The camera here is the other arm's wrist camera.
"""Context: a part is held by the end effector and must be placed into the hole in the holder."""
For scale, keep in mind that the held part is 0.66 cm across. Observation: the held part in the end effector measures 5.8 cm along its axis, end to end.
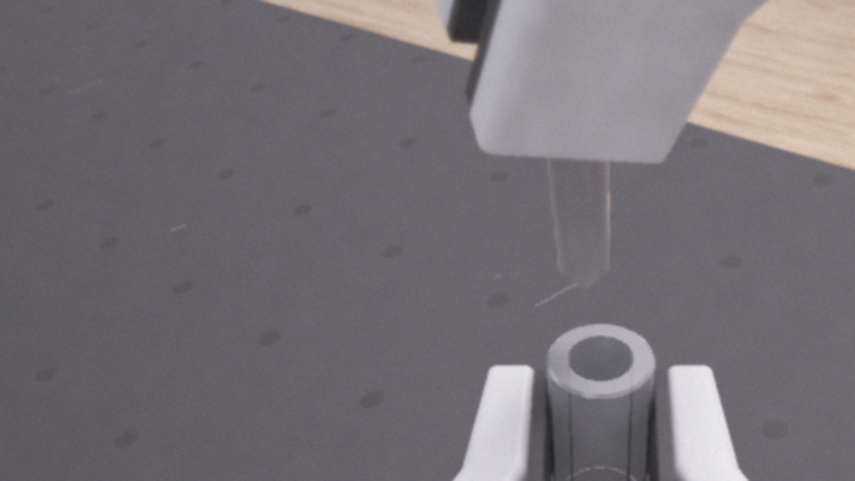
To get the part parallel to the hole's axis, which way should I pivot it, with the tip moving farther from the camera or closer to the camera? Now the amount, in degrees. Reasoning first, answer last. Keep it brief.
If it were straight, the part would be seen about 51° from end-on
It's seen about 36° from end-on
Its back end leans 51 - 36 = 15° closer to the camera, so its tip points farther from the camera
Answer: 15° closer
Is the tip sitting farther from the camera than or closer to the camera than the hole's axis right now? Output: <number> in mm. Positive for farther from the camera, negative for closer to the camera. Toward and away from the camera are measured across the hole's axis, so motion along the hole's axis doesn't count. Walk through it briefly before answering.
Tip at [585, 280], hole at [600, 358]
Gap along the axis ≈ 7.2 mm
Pushed straight in, it lands at [585, 323]
Its miss has a component of 34.9 px farther from the camera
Scale that way ≈ 5.23 px/mm
Offset = 34.9 / 5.23 = 6.7 mm
Answer: 6.7
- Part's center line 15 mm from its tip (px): [580, 201]
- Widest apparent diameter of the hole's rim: 67 px
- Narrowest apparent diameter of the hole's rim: 46 px
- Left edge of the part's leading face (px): [576, 280]
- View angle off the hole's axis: 47°
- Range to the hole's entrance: 13.0 cm
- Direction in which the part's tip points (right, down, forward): [0.01, 0.48, 0.88]
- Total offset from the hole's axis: 6.9 mm
